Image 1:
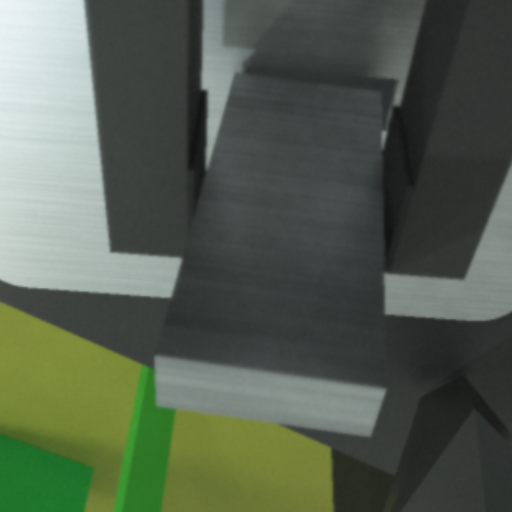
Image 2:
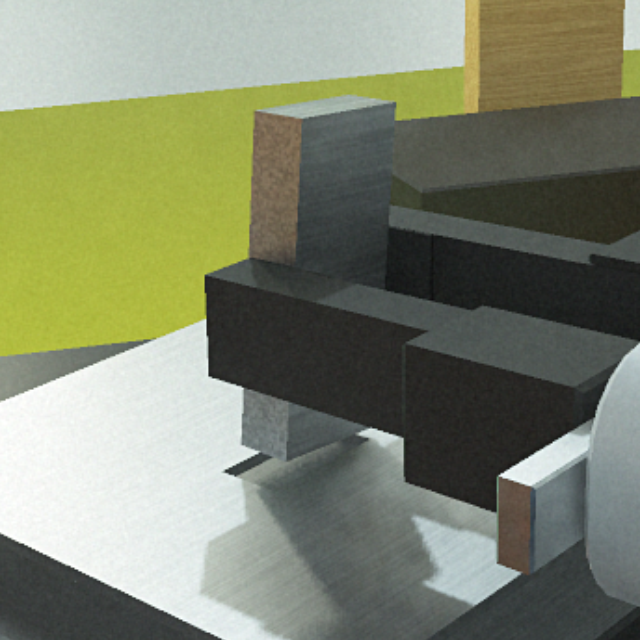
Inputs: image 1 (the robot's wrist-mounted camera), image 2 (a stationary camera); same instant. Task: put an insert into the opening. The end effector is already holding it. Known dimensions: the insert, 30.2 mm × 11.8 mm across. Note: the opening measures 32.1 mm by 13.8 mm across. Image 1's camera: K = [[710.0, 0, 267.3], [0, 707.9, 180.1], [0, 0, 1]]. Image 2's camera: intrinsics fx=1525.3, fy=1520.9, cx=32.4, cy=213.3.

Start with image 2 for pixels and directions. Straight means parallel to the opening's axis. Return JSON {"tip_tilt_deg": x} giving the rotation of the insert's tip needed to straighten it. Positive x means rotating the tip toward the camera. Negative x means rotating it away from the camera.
{"tip_tilt_deg": -3}

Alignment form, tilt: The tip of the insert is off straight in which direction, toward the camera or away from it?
The tip is off straight by 3° toward the camera.

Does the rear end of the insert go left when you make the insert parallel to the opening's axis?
Yes

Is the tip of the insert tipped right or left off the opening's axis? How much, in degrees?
Left, 4°

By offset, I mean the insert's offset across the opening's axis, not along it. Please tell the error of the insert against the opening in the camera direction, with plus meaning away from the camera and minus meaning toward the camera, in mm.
+2 mm

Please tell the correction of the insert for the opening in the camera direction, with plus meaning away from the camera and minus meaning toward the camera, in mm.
-2 mm
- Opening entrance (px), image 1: [318, 99]
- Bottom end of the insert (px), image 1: [304, 105]
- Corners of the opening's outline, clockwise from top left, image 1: [245, 66], [399, 79], [386, 131], [241, 119]
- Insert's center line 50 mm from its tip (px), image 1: [281, 285]
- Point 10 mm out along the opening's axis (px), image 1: [319, 128]
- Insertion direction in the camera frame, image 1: [0.03, -0.67, 0.75]
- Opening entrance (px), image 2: [297, 455]
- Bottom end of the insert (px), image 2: [309, 435]
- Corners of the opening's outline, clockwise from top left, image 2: [221, 471], [319, 422], [370, 439], [273, 491]
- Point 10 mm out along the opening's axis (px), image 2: [296, 411]
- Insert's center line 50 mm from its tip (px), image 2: [321, 204]
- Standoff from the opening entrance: 4 mm
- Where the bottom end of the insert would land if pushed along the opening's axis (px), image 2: [310, 451]
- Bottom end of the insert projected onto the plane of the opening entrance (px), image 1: [304, 95]

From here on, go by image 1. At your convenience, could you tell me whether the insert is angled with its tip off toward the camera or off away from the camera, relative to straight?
Away

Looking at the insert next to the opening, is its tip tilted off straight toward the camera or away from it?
Its tip is tilted off away from the camera.
